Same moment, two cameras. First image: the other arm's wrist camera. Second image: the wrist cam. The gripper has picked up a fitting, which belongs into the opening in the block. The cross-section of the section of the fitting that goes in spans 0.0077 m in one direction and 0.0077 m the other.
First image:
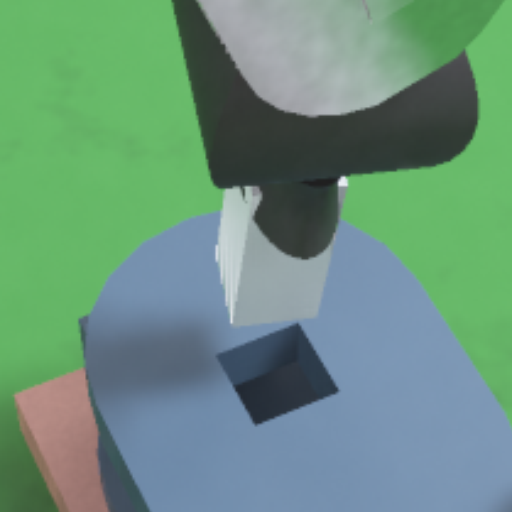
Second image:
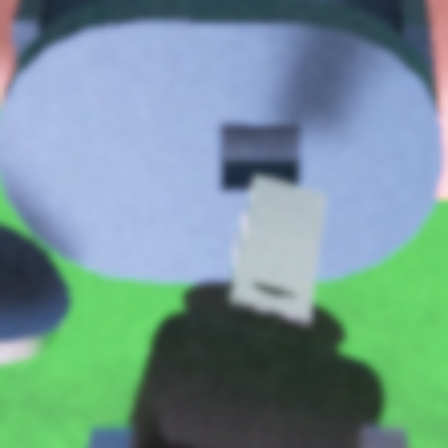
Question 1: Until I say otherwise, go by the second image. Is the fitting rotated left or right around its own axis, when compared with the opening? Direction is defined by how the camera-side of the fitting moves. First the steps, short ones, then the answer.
Across its leading end, its midline runs from (246, 201) to (317, 220)
Matched to the opening, that would run from (245, 208) to (319, 213)
So it's rolled about 14° right
Final answer: Right

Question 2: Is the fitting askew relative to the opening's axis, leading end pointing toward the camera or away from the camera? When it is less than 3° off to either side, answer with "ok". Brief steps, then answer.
Leading end at (282, 211)
30 mm back along its center line: (248, 410)
If it were straight, that would be at (278, 396)
The difference has a component of 15.7 px away from the camera
At about 8.33 px/mm, that's 15.7 / 8.33 = 1.9 mm
Its rear end leans asin(1.9 / 30) = 4° that way, so its leading end points toward the camera
Final answer: Toward

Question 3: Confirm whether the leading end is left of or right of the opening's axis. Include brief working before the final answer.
Leading end at (282, 211), opening at (260, 158)
Gap along the axis ≈ 10.3 mm
Pushed straight in, it lands at (283, 158)
Its miss has a component of 23.3 px right
Scale that way ≈ 9.21 px/mm
Offset = 23.3 / 9.21 = 2.5 mm
Final answer: Right

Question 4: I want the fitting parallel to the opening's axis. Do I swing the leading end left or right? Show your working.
Leading end at (282, 211)
30 mm back along its center line: (248, 410)
If it were straight, that would be at (278, 396)
The difference has a component of 29.4 px left
At about 10.92 px/mm, that's 29.4 / 10.92 = 2.7 mm
Its rear end leans asin(2.7 / 30) = 5° that way, so its leading end points right
Final answer: Left

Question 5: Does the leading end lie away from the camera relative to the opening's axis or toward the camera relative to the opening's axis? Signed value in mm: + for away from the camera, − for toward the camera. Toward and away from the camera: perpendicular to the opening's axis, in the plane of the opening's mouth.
-0.1
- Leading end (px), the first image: (265, 288)
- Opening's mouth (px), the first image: (277, 373)
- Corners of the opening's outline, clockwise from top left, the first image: (215, 355), (298, 322), (340, 391), (255, 425)
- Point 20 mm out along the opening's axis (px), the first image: (279, 241)
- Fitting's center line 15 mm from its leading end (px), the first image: (284, 188)
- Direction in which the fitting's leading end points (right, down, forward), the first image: [-0.06, 0.49, 0.87]
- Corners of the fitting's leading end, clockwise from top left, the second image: (255, 173), (327, 193), (308, 247), (238, 229)
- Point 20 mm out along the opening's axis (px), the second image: (255, 266)
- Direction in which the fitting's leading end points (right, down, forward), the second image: [0.12, -0.68, 0.73]
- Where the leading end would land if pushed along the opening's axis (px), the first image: (264, 353)
